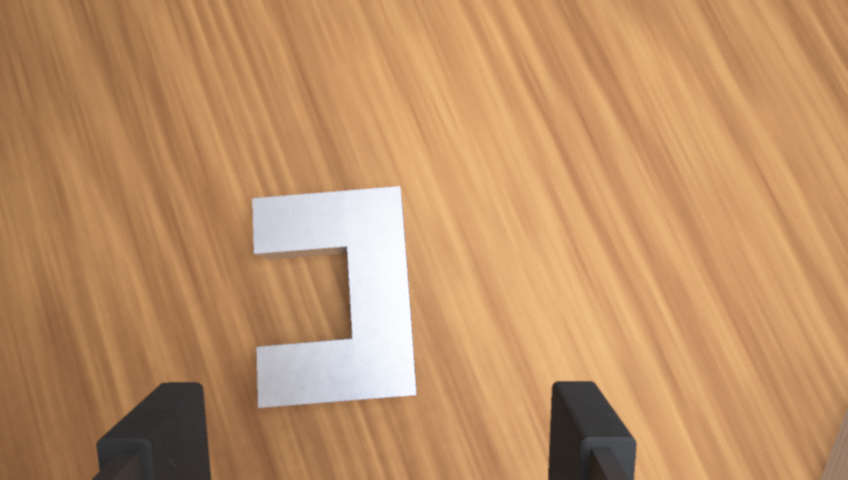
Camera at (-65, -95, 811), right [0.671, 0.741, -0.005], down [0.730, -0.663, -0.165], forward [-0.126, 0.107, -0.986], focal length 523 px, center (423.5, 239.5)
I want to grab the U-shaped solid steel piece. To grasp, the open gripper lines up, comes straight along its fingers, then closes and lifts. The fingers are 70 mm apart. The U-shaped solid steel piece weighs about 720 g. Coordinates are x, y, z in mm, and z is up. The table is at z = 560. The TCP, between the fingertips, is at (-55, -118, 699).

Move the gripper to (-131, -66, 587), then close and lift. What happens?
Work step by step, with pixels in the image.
Open fingertips: (298, 172) and (455, 171)
Their height above the table: 27 mm
Way in: clear.
Between the pads: nothing. They close 2 mm short of it.
Answer: The fingers miss it, and close on air.
